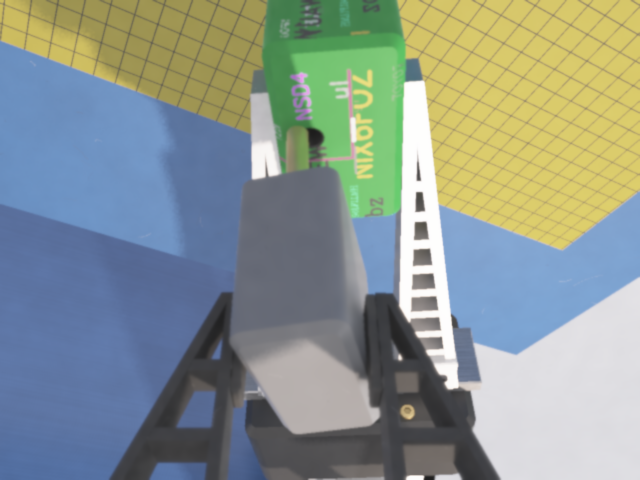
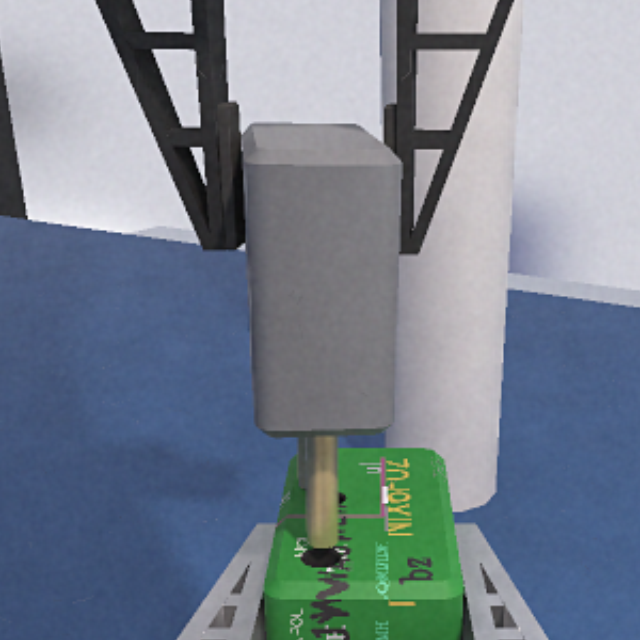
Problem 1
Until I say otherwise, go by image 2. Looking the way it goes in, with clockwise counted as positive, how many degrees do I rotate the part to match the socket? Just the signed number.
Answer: +7.9
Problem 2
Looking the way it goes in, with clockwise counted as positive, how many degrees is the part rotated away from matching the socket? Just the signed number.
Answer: -7.9
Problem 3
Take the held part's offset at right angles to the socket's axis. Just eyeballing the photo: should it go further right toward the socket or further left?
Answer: It should go further right.
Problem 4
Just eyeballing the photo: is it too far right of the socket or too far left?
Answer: It's too far left.
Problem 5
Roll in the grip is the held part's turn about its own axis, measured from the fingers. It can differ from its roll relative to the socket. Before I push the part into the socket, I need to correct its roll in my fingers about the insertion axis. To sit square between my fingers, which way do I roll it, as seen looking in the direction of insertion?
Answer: Clockwise
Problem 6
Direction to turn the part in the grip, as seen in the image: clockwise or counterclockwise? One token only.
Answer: clockwise
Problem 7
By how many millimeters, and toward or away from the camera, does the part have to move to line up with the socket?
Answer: 2.5 mm toward the camera.
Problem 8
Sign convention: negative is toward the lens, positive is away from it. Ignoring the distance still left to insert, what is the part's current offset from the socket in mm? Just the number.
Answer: 2.5
